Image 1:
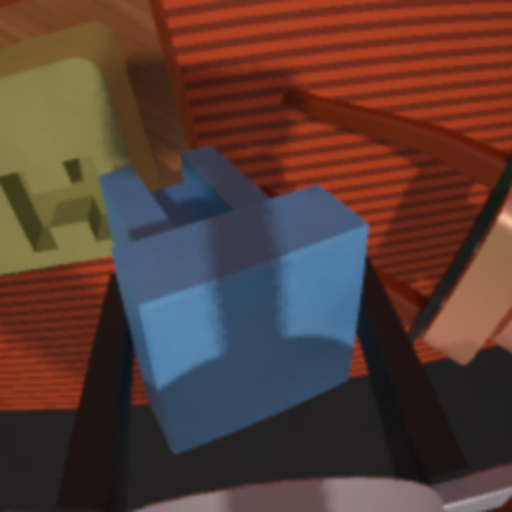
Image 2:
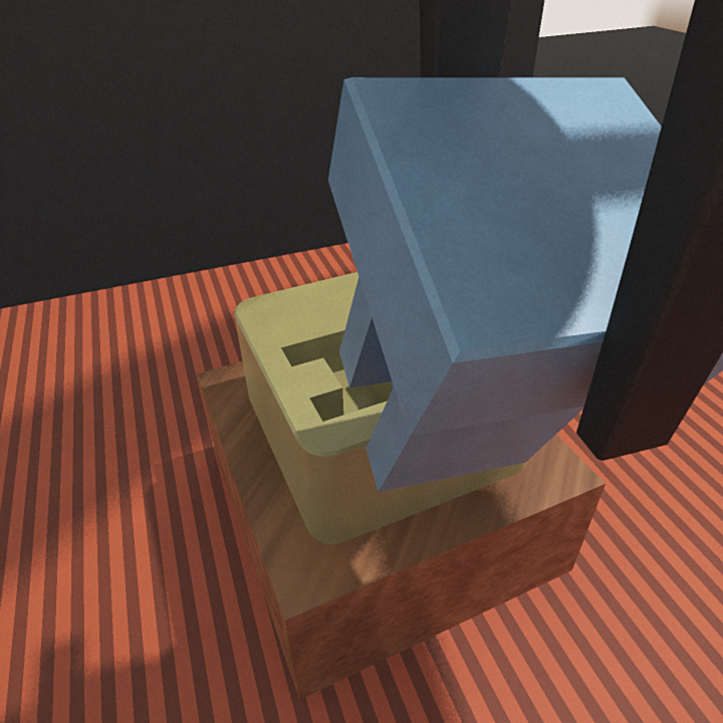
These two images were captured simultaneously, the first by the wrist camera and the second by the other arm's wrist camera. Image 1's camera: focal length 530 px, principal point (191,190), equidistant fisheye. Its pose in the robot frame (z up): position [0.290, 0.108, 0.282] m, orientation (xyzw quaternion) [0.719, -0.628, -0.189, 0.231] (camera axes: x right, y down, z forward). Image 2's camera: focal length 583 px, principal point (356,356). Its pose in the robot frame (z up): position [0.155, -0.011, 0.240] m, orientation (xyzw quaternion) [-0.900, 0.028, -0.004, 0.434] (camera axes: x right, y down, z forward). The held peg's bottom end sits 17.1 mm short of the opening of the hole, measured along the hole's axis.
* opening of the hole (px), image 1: (60,207)
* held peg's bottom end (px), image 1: (162,209)
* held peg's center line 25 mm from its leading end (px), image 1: (189,246)
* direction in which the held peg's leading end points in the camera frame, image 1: [-0.37, -0.43, 0.82]
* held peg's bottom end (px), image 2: (428,406)
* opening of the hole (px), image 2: (356,365)
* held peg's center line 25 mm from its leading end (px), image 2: (458,357)
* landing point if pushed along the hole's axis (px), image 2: (425,450)
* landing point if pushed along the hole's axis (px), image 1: (163,182)
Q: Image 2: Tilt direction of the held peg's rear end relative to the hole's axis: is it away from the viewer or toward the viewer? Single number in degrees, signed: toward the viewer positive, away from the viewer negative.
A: +18.8
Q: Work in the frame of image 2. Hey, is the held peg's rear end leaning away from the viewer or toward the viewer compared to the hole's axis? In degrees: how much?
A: 18.8° toward
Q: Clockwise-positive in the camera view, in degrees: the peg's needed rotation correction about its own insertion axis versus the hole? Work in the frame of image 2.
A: -8.2°
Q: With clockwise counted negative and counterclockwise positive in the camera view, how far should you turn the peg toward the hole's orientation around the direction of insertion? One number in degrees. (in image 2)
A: +8.2°
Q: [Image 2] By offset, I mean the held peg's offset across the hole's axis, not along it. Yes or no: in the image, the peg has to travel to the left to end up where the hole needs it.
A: Yes
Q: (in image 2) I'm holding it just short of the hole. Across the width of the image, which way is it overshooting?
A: To the right.
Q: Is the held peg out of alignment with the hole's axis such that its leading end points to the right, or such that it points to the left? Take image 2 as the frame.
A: left
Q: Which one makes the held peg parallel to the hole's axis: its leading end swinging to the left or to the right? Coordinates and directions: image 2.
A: right
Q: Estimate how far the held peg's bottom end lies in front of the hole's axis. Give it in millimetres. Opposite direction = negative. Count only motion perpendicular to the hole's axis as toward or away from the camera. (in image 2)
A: +37.4
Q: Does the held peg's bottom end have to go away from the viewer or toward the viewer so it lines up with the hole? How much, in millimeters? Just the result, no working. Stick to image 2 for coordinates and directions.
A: 37.4 mm away
